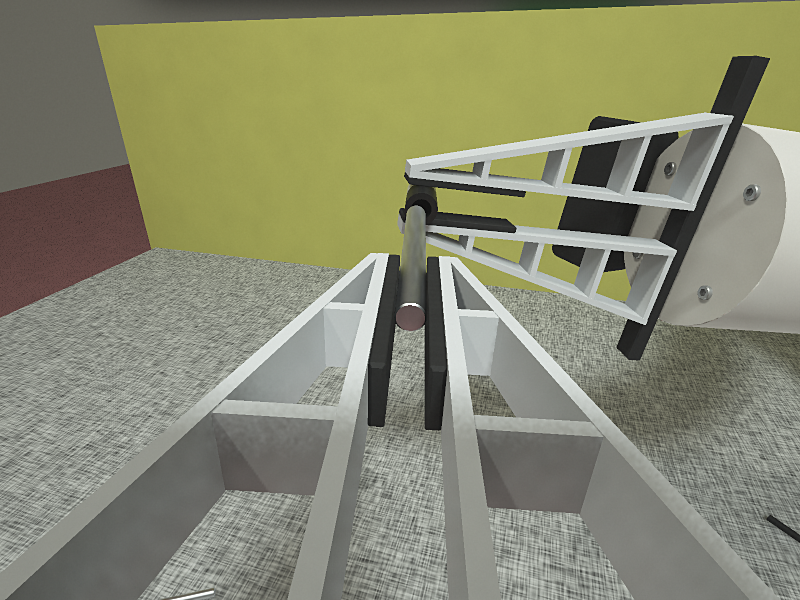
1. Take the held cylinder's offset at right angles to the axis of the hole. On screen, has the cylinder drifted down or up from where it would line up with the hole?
Up
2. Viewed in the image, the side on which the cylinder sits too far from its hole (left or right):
Left
